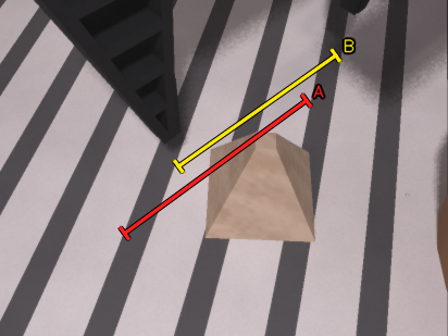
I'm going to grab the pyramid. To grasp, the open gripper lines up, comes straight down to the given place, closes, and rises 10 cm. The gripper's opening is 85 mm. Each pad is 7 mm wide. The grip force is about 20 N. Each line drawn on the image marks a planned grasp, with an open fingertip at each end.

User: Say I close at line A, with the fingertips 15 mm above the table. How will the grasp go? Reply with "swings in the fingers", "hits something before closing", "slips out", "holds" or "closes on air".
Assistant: slips out
